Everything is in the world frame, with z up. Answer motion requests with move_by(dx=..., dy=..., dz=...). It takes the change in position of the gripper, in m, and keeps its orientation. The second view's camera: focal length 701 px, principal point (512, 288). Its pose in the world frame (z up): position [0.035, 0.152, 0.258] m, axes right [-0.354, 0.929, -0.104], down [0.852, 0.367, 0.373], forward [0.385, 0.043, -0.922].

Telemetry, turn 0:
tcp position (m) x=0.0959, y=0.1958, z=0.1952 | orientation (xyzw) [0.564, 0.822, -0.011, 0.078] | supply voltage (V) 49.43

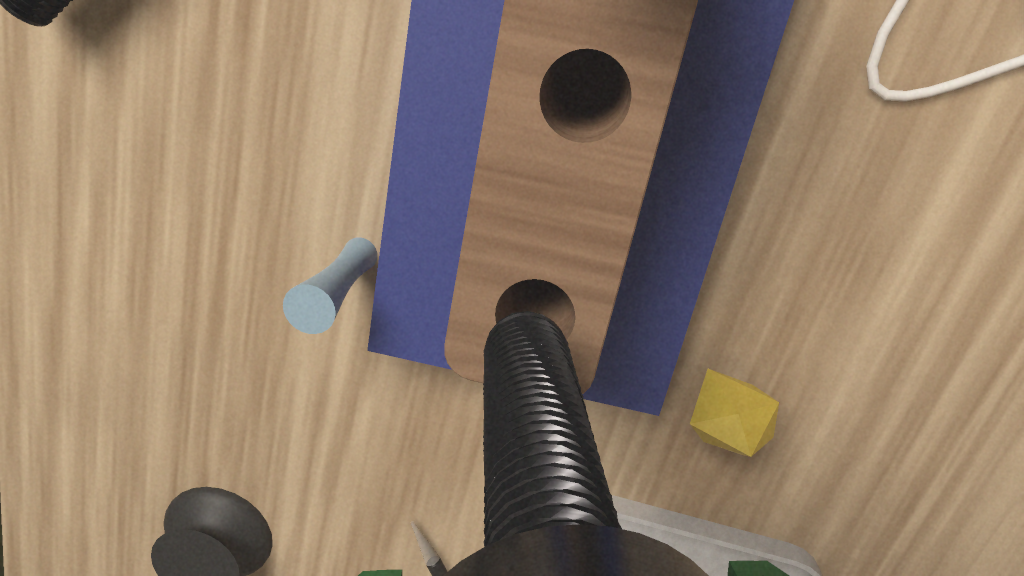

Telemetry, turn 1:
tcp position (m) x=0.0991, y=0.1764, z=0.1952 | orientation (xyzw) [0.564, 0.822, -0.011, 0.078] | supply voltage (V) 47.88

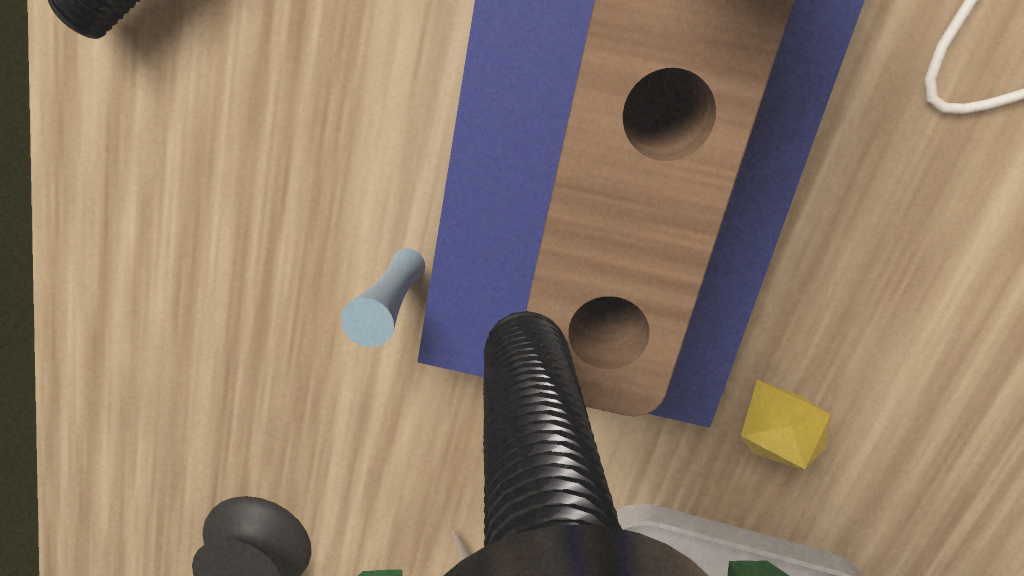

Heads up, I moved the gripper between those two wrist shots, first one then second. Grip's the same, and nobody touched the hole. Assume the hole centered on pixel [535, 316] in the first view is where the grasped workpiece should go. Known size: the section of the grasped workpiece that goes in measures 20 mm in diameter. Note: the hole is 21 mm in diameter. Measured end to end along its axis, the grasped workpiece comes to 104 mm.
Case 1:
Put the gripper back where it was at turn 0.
move_by(dx=-0.0032, dy=0.0194, dz=0.0000)
